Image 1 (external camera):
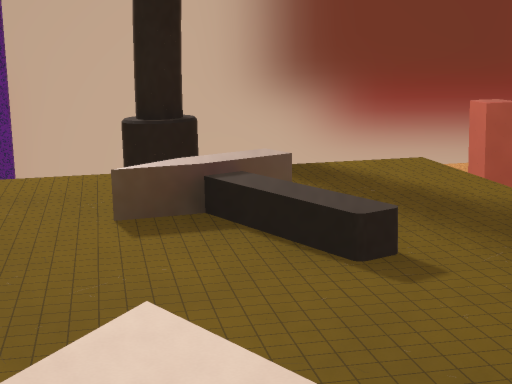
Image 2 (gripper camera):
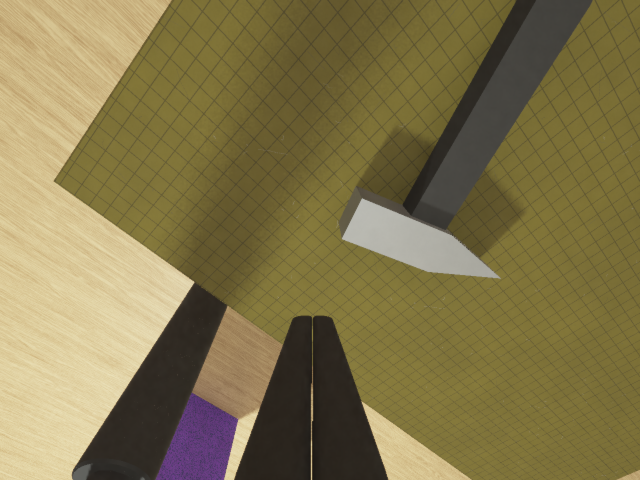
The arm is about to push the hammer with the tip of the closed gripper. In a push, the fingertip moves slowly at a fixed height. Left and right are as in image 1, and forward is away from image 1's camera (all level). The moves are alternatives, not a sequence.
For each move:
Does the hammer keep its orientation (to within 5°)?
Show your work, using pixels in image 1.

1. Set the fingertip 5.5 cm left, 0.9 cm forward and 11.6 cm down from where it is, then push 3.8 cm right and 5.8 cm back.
Center of mass: [221, 183]
Path: [227, 154] to [282, 165]
Looking along the push, its line passes 3.5 cm left of the center of mass.
Pushing on the left turns it clockwise.
Answer: No.

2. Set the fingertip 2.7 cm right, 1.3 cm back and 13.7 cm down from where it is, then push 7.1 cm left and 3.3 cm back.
Center of mass: [221, 183]
Path: [344, 185] to [241, 197]
The line of the push goes through the center of mass.
That leaves almost no lever to turn it.
Answer: Yes.
